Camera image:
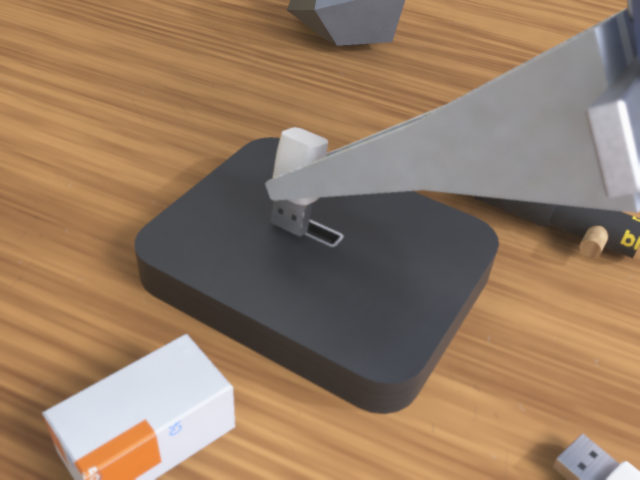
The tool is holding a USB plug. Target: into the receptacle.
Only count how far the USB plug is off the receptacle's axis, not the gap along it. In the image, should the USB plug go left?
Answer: No

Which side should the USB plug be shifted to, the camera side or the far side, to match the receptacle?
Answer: The camera side, 0.8 mm.

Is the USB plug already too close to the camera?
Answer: No

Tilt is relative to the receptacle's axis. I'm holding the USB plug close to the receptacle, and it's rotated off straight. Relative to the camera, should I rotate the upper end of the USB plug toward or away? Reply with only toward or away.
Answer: toward

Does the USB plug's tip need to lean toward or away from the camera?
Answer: It needs to lean away from the camera.

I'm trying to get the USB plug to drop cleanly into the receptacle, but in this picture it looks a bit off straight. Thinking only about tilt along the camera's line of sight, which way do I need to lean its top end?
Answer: Toward the camera

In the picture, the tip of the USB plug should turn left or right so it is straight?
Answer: right

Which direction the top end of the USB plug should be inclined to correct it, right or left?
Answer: It should be inclined to the left.

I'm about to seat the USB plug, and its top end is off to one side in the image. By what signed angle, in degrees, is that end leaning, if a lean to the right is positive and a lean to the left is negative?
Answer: 7°
